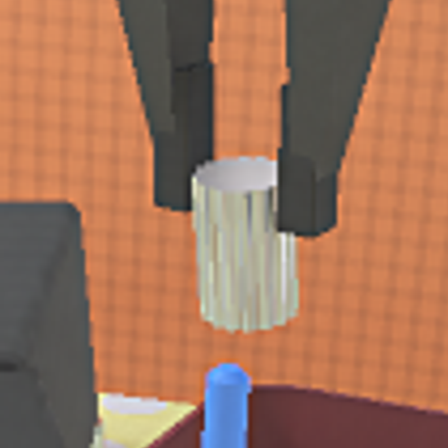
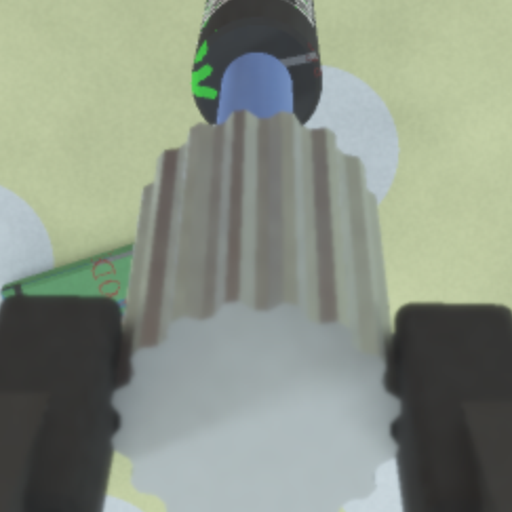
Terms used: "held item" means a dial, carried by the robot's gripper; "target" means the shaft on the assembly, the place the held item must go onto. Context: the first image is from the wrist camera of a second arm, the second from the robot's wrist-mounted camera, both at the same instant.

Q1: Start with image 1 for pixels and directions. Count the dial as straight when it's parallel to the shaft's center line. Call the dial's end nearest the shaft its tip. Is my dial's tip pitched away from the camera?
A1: Yes.
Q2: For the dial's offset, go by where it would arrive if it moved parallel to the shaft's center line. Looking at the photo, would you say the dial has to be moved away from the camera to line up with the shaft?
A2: No
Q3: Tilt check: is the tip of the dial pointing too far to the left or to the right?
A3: right
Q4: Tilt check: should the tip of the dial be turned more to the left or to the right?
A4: left
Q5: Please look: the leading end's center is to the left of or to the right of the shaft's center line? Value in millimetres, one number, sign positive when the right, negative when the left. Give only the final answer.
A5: +3
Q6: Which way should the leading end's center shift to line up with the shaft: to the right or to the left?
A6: left
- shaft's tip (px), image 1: [228, 367]
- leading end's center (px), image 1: [249, 309]
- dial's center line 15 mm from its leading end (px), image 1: [245, 216]
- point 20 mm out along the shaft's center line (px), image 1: [235, 236]
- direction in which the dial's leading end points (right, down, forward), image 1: [0.02, 0.88, 0.47]
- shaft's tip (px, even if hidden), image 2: [250, 236]
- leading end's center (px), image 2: [259, 216]
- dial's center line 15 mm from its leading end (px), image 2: [257, 352]
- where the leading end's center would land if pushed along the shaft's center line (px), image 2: [260, 178]
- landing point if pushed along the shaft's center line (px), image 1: [246, 361]
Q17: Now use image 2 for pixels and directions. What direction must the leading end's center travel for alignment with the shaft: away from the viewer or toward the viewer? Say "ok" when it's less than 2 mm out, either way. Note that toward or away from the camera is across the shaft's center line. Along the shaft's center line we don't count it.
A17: away
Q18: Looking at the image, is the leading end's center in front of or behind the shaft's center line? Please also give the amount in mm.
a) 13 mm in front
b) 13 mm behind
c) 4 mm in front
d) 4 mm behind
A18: c
